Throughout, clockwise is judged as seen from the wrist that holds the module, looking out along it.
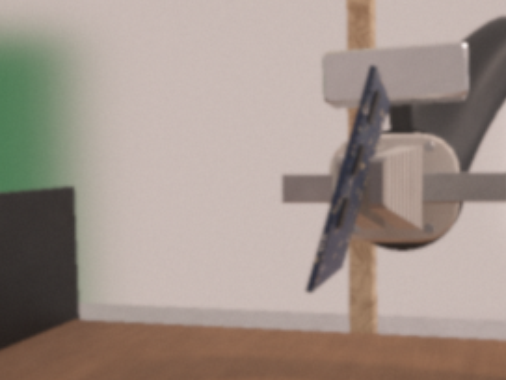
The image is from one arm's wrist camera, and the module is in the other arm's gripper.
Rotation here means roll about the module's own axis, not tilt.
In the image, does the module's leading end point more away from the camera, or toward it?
Toward
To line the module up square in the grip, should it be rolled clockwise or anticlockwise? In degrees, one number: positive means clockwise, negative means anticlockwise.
16
